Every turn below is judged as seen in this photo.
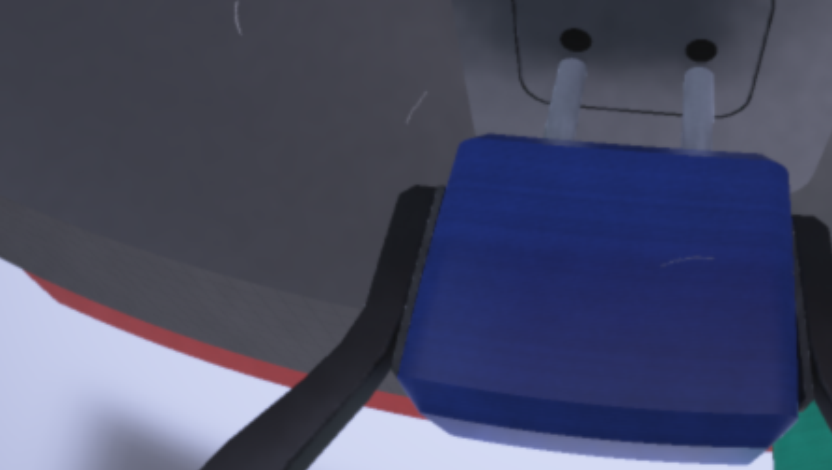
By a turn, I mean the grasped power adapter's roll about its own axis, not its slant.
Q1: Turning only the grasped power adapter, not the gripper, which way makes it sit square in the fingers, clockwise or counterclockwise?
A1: clockwise

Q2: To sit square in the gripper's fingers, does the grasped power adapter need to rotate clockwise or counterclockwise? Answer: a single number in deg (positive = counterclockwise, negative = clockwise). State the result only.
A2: -3.7
